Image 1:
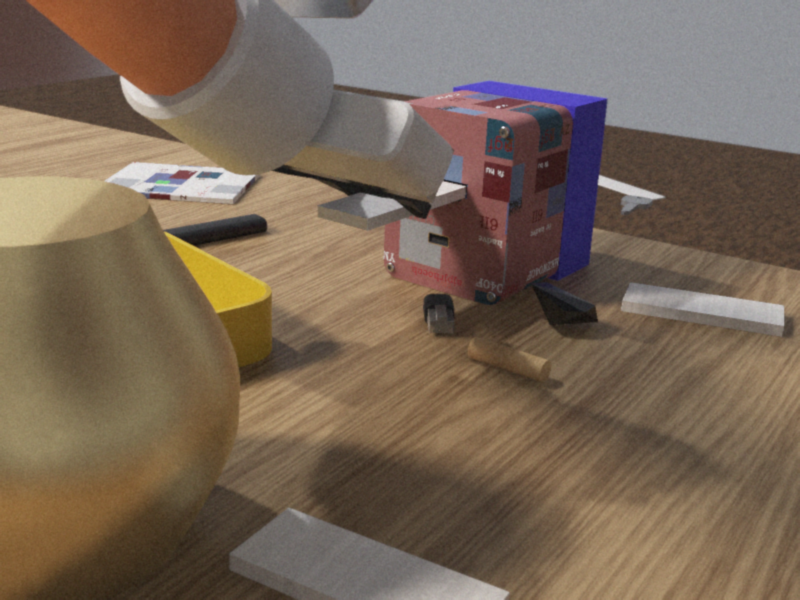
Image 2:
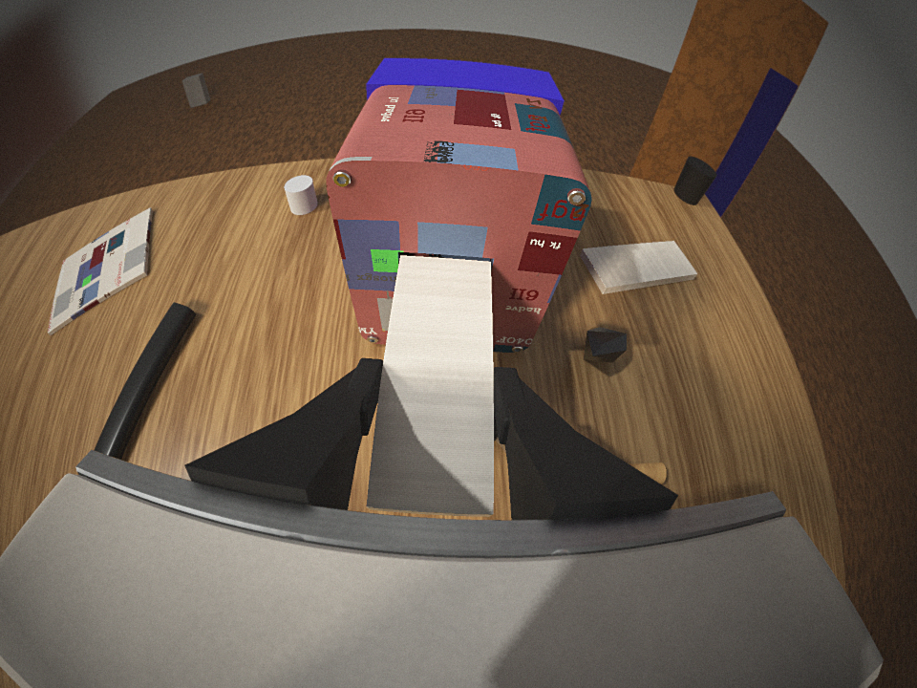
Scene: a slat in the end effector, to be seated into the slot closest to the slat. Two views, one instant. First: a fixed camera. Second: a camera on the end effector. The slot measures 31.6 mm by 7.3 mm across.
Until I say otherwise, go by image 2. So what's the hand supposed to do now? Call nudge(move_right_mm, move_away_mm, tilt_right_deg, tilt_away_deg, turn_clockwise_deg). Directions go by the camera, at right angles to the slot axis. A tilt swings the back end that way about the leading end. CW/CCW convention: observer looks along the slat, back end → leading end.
nudge(0.0, -0.3, 0, 0, 0)
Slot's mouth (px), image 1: (441, 185)
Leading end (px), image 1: (441, 186)
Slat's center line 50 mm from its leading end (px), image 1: (381, 205)
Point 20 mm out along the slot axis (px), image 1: (418, 193)
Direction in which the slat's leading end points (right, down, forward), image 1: [0.60, -0.26, 0.76]
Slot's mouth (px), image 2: (445, 262)
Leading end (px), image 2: (445, 263)
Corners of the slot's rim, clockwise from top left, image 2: (398, 252), (493, 259), (490, 273), (399, 267)
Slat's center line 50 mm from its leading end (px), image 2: (435, 403)
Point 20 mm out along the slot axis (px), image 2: (441, 310)
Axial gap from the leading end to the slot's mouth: 0.2 mm
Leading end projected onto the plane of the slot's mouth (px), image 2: (445, 263)
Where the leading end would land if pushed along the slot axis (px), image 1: (441, 186)
